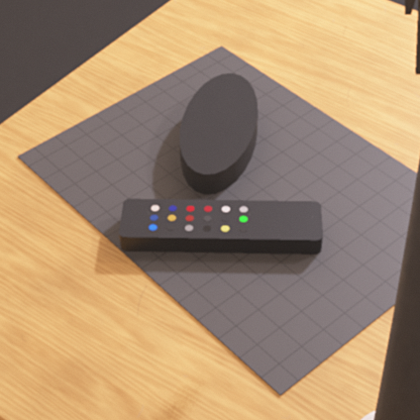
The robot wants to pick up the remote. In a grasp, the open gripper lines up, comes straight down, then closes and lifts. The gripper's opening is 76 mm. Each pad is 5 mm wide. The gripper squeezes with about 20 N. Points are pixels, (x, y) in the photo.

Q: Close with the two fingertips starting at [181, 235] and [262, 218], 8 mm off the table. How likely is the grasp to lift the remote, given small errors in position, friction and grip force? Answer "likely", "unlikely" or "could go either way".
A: unlikely
